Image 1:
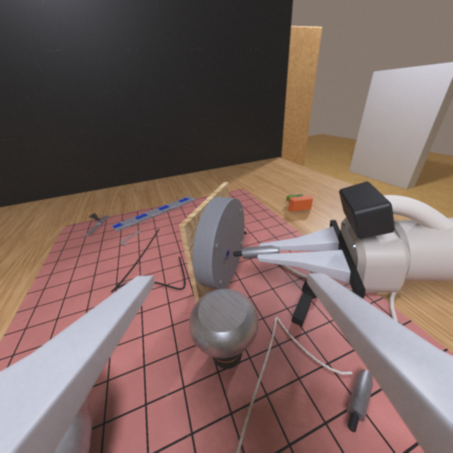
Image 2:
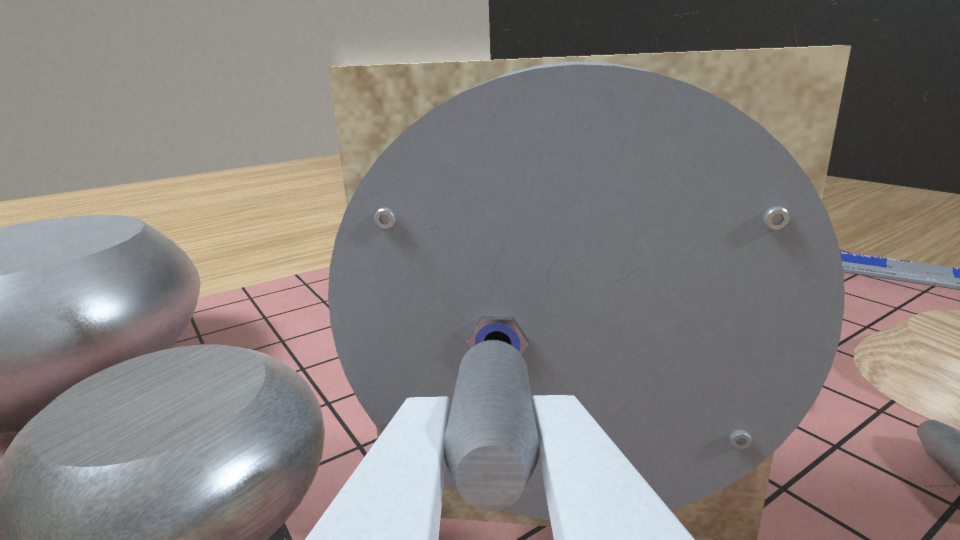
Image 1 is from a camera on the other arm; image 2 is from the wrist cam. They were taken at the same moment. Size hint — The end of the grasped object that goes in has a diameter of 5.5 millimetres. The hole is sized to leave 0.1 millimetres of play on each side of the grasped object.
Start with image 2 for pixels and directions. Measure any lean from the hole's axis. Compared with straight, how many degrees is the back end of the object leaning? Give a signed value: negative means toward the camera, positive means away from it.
-15°
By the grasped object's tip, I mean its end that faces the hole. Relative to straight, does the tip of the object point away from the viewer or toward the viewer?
away
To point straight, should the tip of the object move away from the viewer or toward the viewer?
toward
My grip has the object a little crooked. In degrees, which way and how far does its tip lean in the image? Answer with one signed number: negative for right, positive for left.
3°
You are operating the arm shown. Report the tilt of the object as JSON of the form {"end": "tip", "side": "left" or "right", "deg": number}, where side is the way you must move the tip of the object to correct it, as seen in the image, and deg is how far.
{"end": "tip", "side": "right", "deg": 3}
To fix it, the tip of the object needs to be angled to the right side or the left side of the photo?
It needs to be angled to the right side.
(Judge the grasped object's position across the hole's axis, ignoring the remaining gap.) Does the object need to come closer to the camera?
No.
